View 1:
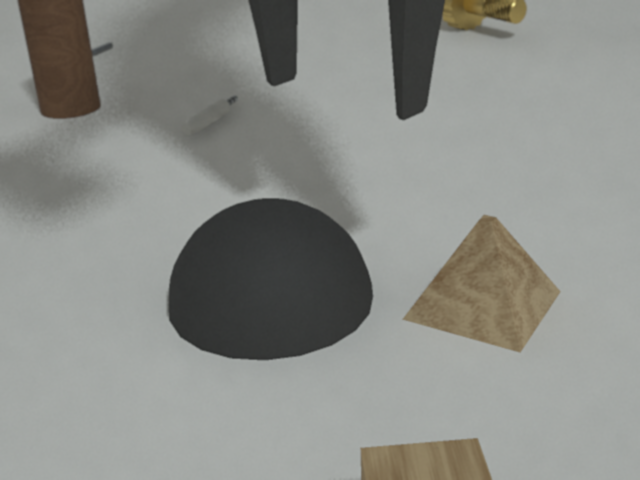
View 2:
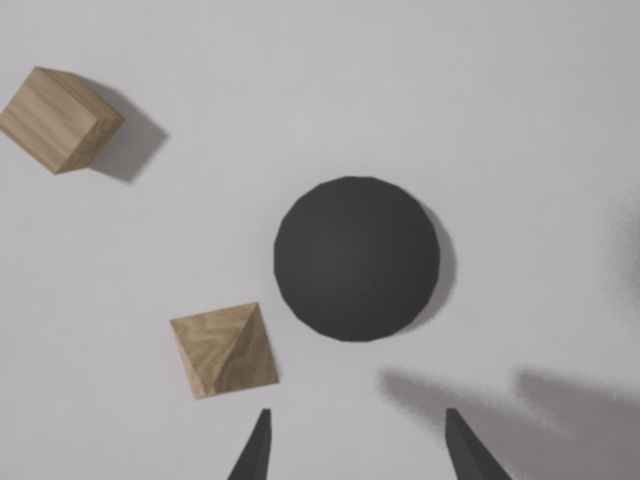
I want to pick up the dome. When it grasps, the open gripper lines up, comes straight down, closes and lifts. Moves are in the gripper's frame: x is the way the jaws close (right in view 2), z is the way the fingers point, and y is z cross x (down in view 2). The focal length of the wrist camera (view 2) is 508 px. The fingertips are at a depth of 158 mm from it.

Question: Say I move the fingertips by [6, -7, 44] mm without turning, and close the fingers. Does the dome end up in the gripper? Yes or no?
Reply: No
